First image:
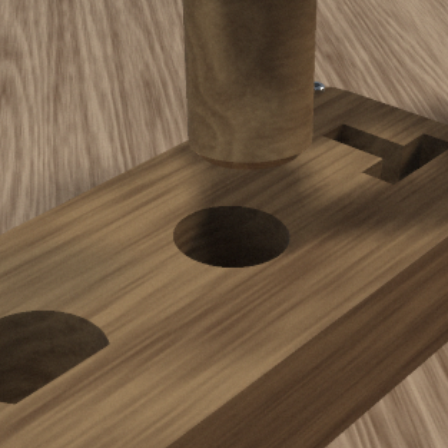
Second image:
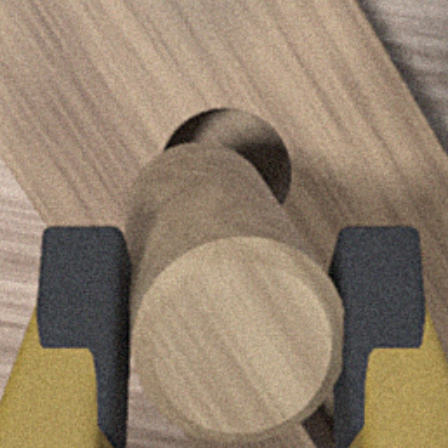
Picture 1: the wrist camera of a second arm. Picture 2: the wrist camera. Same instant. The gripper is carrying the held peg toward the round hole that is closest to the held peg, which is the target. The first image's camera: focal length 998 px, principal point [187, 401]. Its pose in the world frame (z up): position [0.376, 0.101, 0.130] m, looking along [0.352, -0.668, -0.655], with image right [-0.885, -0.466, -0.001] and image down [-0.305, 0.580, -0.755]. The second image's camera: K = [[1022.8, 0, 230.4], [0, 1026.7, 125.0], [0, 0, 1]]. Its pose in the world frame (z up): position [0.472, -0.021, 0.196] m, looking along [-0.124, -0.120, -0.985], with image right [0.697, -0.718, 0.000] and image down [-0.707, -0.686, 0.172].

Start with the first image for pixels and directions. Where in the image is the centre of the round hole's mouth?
[231, 235]

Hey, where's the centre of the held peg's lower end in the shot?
[250, 150]

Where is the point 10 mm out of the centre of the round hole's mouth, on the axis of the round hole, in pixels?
[232, 187]

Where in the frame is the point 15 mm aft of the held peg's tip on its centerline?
[249, 62]

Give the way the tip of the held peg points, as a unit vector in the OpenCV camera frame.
[0.04, 0.82, 0.57]

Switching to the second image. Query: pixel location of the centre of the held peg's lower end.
[196, 211]

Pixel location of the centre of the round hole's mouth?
[225, 173]

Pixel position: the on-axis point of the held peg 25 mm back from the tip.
[214, 262]

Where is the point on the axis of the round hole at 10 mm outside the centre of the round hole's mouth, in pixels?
[224, 187]

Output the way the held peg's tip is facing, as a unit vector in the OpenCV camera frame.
[-0.12, -0.17, 0.98]

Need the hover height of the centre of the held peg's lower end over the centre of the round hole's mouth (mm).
19.0

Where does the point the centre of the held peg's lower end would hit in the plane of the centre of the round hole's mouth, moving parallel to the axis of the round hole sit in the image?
[200, 182]

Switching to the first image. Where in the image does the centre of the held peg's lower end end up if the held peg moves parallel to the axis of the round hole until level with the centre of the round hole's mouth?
[245, 245]

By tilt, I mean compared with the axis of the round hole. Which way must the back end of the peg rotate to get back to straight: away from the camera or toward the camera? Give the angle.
Toward the camera, 6°

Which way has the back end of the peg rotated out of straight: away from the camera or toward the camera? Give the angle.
Away from the camera, 6°

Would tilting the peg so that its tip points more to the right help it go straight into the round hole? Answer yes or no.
no

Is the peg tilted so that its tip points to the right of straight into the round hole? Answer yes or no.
yes

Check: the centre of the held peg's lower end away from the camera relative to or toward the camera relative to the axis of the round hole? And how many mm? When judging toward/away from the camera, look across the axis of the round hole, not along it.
3.3 mm toward

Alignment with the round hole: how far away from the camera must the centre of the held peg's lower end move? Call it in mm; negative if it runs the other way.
3.3

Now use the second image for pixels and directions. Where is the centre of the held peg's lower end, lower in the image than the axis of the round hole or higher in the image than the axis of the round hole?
lower
